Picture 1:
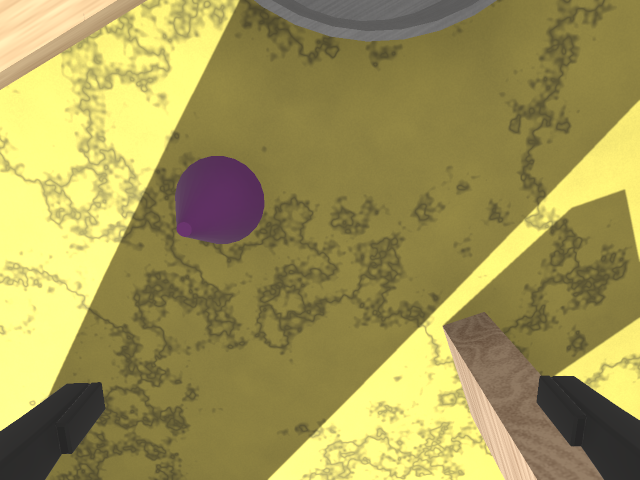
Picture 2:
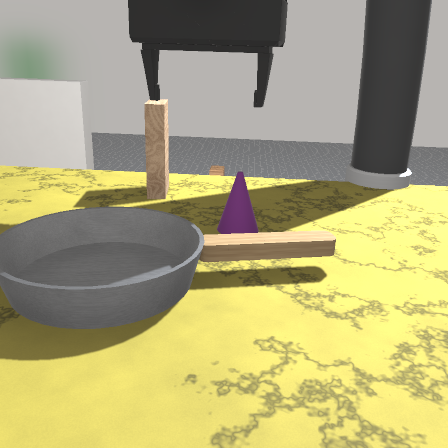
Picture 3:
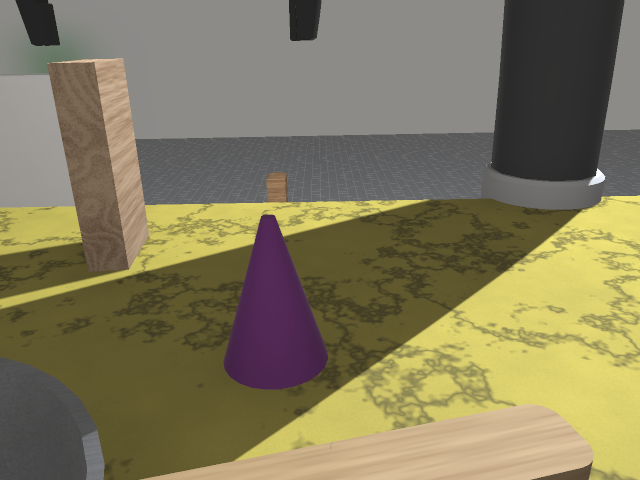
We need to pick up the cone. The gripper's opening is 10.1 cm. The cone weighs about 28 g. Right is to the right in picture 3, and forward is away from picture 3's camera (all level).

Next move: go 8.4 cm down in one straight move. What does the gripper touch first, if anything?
Nothing
